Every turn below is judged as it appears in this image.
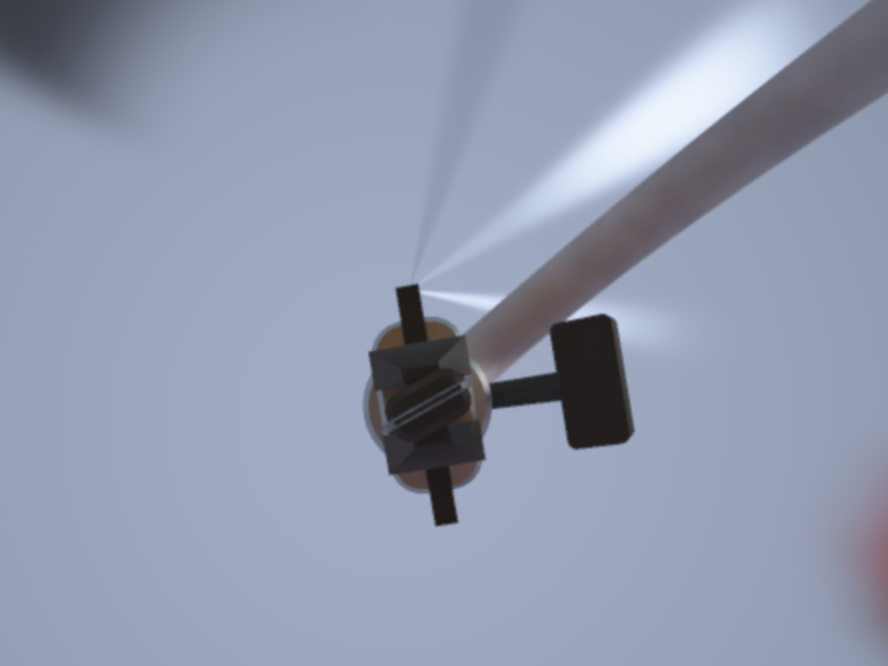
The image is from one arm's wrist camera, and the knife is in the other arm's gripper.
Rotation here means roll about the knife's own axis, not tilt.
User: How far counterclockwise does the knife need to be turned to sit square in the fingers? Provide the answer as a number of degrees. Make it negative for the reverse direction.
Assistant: -19.7
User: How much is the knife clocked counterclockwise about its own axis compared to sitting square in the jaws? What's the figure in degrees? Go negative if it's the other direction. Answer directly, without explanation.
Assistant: 19.7
